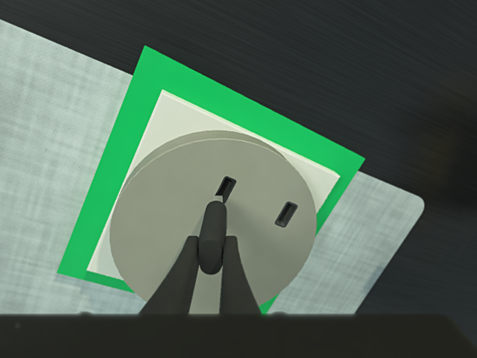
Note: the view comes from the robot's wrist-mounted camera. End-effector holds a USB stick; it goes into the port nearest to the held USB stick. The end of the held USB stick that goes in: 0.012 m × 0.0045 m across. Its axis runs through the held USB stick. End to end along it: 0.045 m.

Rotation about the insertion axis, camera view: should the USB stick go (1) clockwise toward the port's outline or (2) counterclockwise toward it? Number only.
1

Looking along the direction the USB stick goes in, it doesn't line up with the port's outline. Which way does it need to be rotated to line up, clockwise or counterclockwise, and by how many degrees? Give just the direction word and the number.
clockwise 27

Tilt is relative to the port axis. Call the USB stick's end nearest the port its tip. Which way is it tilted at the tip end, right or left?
right

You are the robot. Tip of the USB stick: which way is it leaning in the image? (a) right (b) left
a

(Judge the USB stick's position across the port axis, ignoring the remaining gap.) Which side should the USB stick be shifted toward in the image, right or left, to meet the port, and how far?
Right, 5 mm

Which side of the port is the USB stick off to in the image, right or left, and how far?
Left, 5 mm

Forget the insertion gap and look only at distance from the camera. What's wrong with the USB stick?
Too far from the camera.

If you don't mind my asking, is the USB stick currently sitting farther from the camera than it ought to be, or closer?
farther

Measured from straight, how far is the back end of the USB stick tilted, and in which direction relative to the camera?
6°, toward the camera

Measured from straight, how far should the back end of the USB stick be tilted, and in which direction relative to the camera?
6°, away from the camera
